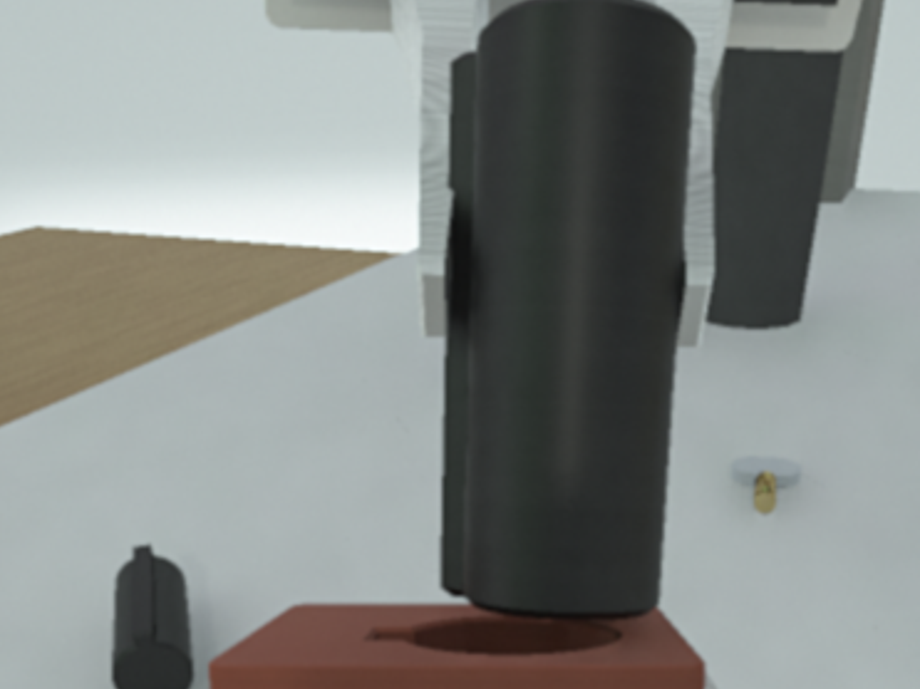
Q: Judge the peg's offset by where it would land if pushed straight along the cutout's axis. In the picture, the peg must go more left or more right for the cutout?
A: More left
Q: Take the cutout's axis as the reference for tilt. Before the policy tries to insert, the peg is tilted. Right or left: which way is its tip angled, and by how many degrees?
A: Left, 2 degrees
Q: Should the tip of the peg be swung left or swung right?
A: It should be swung right.
